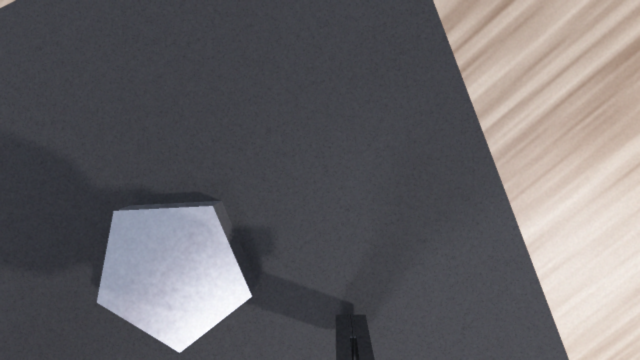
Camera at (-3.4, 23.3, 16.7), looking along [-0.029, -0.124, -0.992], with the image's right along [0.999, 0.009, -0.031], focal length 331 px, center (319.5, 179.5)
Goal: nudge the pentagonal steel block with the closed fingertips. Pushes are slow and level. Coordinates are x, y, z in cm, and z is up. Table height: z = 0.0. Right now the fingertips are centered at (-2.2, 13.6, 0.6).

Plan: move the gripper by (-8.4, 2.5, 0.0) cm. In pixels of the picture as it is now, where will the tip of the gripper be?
(188, 278)

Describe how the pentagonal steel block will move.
It slides along with almost no turn.
